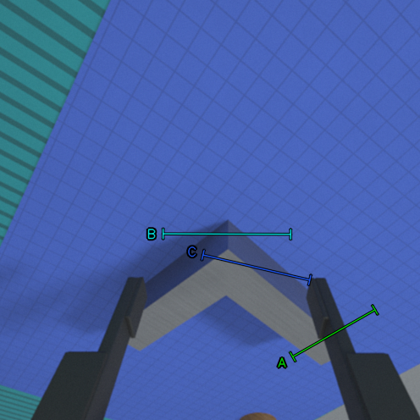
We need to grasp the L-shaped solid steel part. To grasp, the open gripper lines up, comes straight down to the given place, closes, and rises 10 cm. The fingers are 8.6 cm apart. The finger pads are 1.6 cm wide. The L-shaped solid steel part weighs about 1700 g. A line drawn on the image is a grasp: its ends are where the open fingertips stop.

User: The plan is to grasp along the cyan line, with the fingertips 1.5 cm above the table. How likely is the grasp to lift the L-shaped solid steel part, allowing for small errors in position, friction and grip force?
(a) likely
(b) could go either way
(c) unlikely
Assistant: c
